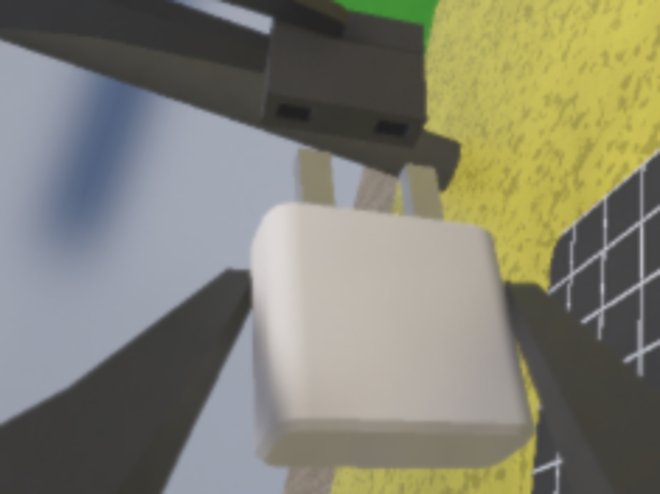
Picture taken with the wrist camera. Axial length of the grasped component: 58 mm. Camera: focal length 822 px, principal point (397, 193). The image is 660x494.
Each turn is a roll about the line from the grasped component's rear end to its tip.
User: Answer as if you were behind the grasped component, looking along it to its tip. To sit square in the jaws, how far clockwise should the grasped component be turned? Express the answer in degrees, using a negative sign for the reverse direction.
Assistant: -19
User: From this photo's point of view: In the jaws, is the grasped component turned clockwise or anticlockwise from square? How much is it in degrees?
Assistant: Clockwise, 19 degrees
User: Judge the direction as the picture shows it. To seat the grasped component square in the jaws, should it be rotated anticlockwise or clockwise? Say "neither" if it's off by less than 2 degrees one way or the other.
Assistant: Anticlockwise
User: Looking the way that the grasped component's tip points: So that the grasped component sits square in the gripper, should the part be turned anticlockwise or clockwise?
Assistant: Anticlockwise
